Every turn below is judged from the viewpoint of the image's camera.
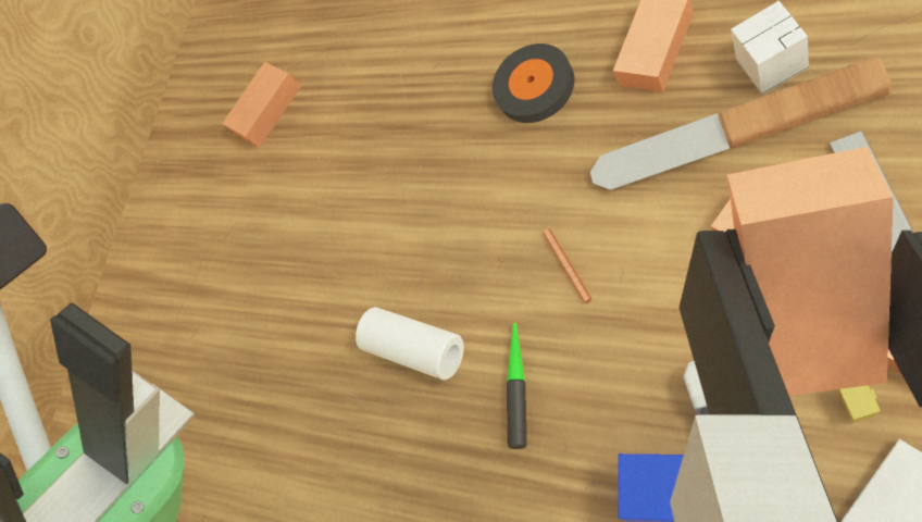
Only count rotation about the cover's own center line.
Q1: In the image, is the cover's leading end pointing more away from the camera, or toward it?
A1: Away
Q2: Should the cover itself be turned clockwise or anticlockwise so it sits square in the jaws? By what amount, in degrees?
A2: Clockwise, 18°
